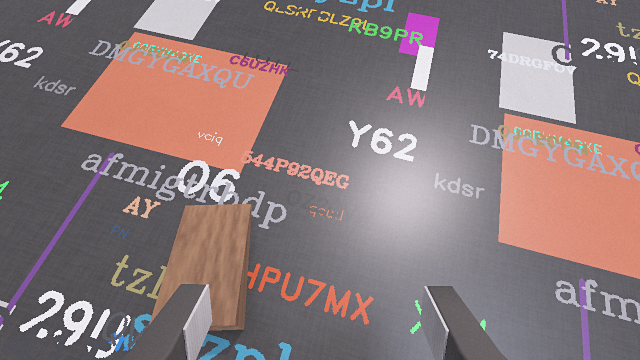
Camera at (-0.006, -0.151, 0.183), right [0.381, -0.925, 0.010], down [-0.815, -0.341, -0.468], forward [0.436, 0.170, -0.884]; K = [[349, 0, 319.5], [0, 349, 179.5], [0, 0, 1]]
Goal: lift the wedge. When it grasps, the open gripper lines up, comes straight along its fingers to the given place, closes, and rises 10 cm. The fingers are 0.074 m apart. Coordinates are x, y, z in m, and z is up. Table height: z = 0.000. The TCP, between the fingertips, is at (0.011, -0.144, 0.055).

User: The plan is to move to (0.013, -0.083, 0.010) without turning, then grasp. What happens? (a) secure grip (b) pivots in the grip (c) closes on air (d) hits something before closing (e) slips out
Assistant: a

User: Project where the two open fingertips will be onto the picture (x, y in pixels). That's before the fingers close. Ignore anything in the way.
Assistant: (128, 265) and (277, 266)

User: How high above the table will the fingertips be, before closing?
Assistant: 0.010 m
